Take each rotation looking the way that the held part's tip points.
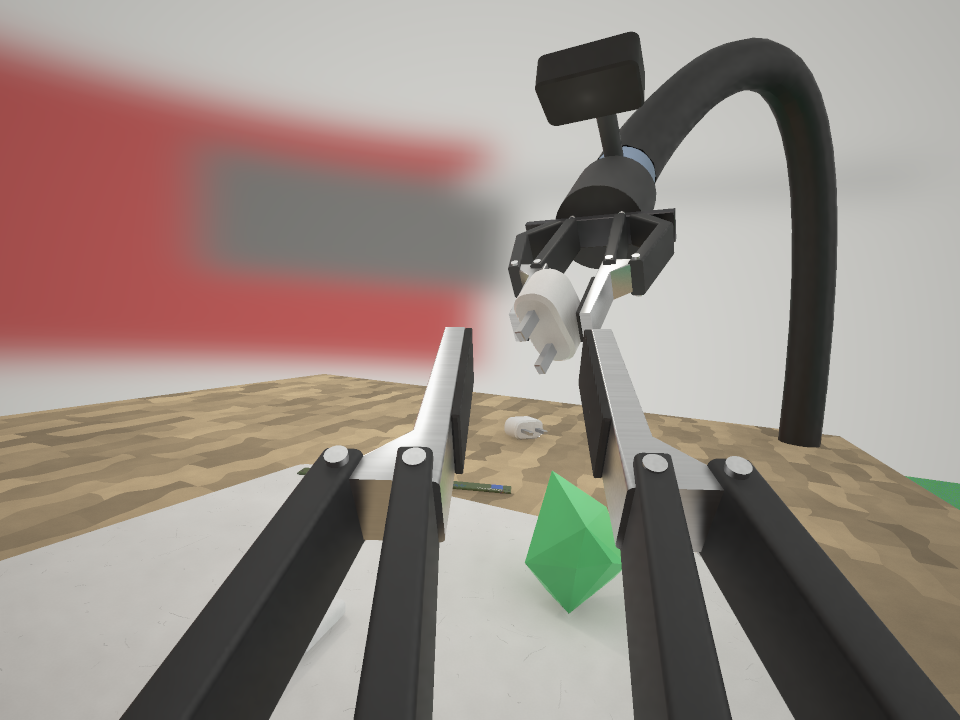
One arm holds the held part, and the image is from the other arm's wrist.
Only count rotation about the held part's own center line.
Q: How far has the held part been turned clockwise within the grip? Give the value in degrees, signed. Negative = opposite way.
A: 14
